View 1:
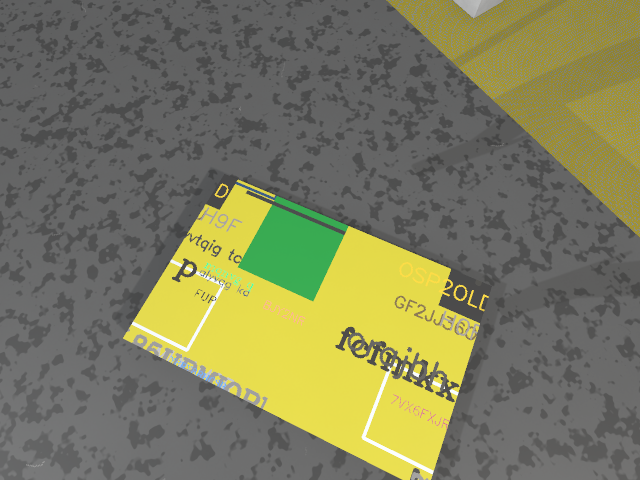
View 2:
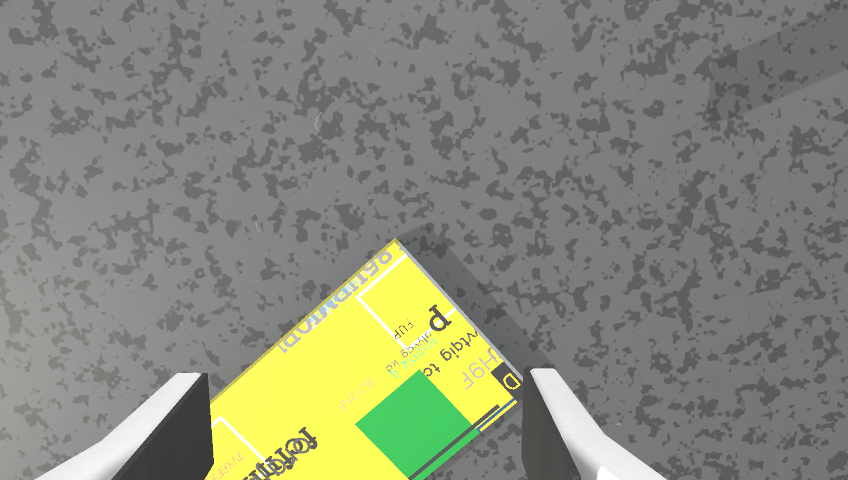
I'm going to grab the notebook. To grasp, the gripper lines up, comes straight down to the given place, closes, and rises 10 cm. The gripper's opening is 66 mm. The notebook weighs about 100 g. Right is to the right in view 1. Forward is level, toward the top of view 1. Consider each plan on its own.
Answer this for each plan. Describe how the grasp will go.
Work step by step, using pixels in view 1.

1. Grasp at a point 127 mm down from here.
Open fingertips: (143, 262) and (187, 406)
Their height above the table: 8 mm
Way in: clear.
The fingers overlap it by 4 mm from their tips.
They meet a corner or a slope.
That's too steep for friction to hold.
Answer: It slips out as the fingers close.

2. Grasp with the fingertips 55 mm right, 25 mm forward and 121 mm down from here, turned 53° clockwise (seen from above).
Open fingertips: (252, 336) and (329, 208)
Their height above the table: 14 mm
Way in: clear.
Between the pads: nothing. They close 3 mm short of it.
Answer: The fingers miss it, and close on air.
